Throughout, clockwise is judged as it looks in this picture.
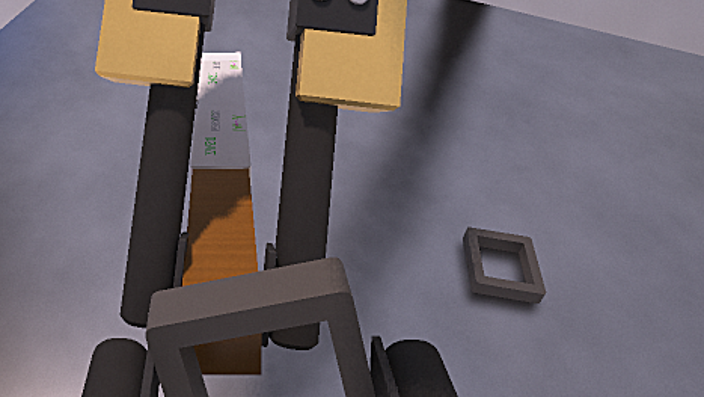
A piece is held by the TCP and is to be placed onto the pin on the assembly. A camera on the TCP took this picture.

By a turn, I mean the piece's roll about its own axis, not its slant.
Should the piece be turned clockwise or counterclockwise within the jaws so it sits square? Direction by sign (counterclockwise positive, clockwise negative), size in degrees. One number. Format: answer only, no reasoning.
-13
